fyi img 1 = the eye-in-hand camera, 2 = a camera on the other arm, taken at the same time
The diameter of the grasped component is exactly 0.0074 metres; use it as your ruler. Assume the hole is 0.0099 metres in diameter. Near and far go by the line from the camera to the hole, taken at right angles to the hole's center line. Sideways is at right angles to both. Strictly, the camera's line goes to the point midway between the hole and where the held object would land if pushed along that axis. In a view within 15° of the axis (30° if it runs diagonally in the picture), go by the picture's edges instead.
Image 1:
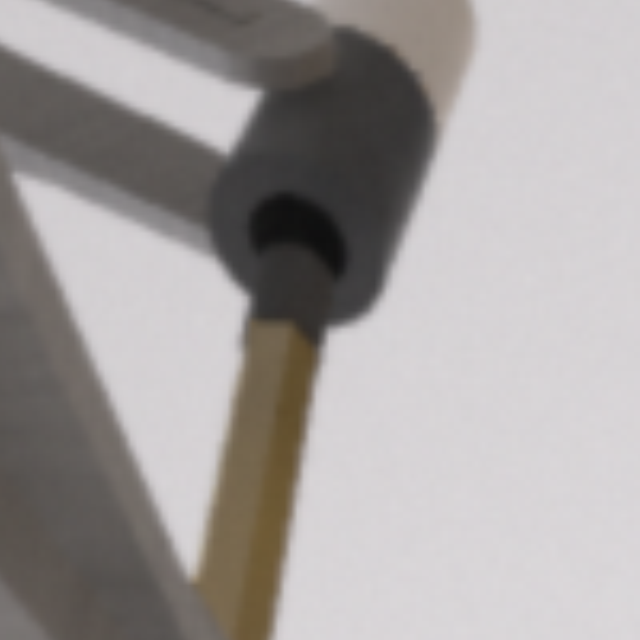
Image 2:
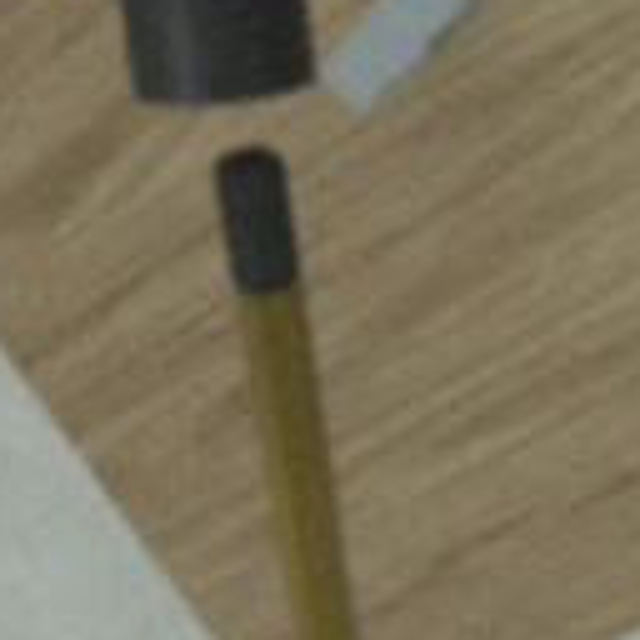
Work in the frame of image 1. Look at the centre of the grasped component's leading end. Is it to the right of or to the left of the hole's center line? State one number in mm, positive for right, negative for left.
1.0
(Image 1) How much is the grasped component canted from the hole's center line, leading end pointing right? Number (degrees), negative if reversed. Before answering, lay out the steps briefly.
Leading end at [295, 276]
50 mm back along its center line: [238, 578]
If it were straight, that would be at [165, 569]
The difference has a component of 69.8 px right
At about 13.49 px/mm, that's 69.8 / 13.49 = 5.2 mm
Its back end leans asin(5.2 / 50) = 6° that way, so its leading end points left
Final answer: -6
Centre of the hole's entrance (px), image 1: [298, 243]
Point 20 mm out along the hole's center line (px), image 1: [253, 343]
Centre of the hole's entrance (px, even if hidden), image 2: [226, 86]
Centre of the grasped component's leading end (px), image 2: [246, 155]
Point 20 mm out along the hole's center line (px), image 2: [251, 268]
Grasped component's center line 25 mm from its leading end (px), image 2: [280, 360]
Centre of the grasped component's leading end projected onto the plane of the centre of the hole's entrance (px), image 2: [237, 82]
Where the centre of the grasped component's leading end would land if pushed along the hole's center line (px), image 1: [312, 239]
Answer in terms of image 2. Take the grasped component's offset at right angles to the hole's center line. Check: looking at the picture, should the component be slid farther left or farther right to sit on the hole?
Farther left
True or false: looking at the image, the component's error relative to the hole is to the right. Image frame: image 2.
True
